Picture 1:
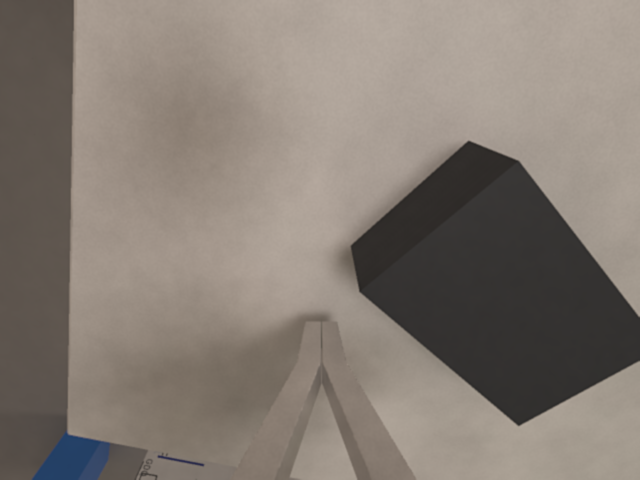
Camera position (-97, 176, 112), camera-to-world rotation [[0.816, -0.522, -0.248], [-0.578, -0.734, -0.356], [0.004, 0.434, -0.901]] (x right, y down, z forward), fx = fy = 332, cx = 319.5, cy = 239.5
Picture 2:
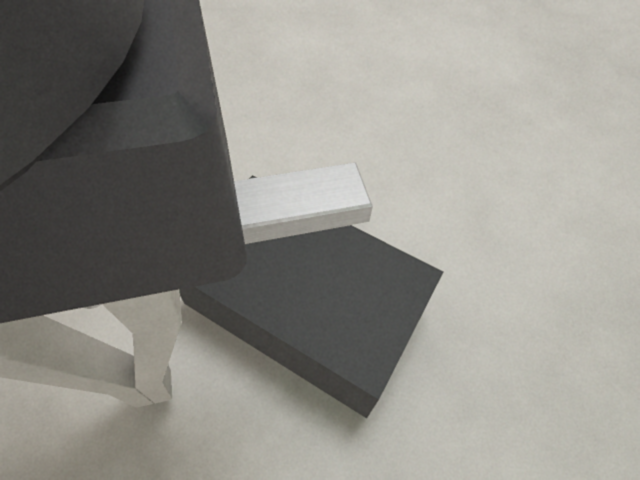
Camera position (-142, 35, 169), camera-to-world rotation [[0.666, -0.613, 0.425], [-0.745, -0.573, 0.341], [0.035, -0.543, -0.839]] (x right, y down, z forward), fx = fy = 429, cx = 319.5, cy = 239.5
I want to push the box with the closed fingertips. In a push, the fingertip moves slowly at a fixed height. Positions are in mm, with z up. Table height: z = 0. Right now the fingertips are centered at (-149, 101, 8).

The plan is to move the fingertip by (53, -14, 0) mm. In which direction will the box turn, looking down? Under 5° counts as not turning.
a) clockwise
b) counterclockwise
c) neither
c

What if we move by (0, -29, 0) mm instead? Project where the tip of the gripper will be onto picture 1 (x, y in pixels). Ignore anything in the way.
(359, 374)

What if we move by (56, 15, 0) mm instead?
(429, 230)

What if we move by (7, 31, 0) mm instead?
(287, 269)
